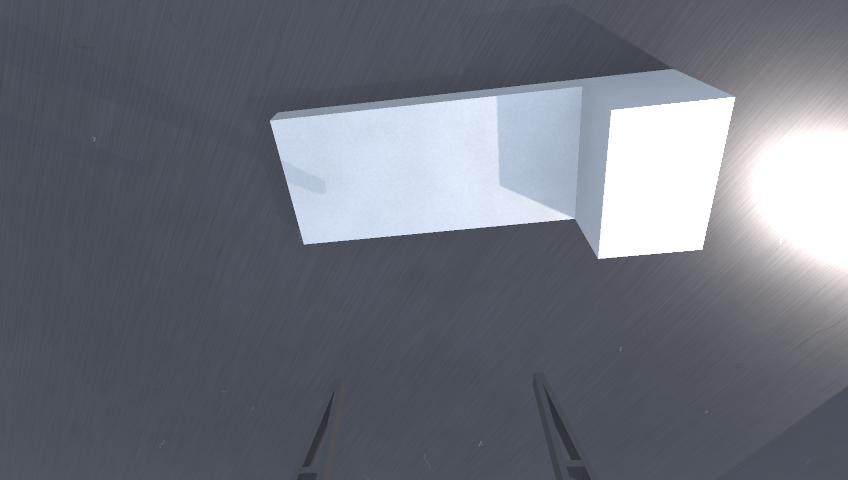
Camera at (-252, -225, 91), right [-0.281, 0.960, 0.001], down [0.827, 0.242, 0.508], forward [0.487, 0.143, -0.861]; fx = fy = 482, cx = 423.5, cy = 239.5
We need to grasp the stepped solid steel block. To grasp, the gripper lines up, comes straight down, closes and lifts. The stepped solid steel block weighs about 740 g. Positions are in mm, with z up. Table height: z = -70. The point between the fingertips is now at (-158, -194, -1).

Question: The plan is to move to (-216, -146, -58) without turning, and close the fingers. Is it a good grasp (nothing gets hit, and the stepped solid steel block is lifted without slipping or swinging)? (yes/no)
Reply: yes
